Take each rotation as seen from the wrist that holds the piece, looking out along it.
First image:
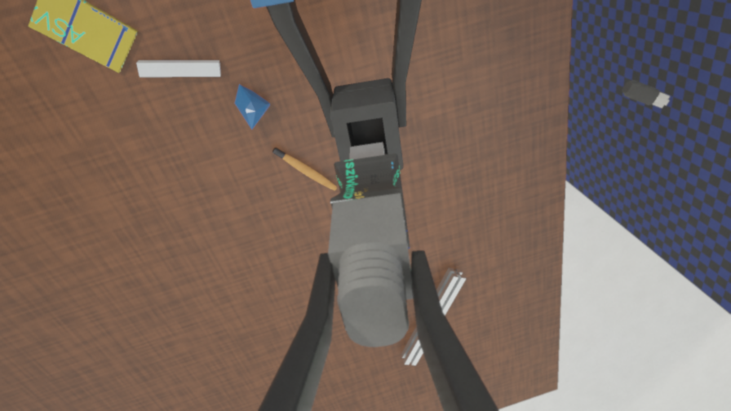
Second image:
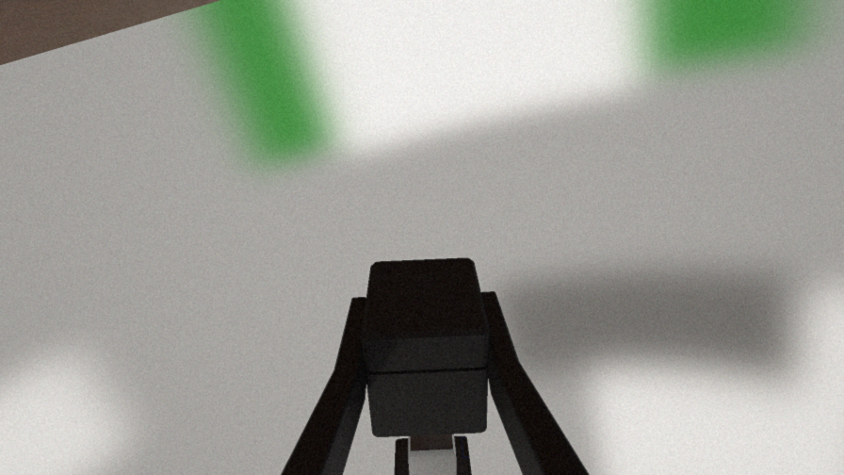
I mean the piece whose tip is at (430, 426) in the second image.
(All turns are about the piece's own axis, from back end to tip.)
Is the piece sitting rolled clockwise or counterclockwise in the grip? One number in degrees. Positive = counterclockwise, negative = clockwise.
7.5
